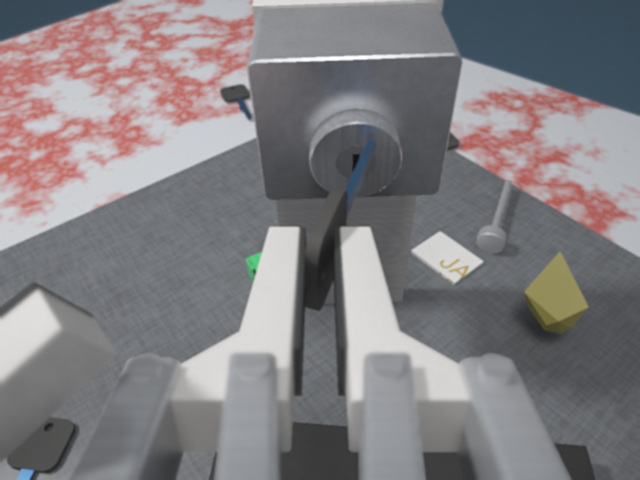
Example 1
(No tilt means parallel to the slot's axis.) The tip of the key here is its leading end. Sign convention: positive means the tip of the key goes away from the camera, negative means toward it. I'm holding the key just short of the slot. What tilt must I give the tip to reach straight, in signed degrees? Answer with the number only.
-4
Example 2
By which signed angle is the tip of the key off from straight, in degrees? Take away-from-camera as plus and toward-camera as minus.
+4°
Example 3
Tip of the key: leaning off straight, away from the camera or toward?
Away
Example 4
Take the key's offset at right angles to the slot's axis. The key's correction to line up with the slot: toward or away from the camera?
Away
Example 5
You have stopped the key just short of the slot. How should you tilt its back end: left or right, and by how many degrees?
Right, 18°
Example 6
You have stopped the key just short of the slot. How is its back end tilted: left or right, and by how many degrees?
Left, 18°
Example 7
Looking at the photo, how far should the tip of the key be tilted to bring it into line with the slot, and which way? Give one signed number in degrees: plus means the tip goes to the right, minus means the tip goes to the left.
-18°
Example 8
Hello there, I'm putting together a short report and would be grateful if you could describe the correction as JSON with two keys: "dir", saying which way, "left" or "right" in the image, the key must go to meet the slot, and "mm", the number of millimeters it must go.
{"dir": "left", "mm": 6}
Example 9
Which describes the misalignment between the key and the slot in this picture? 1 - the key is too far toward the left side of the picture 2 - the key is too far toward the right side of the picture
2
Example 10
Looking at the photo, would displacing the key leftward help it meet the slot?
Yes
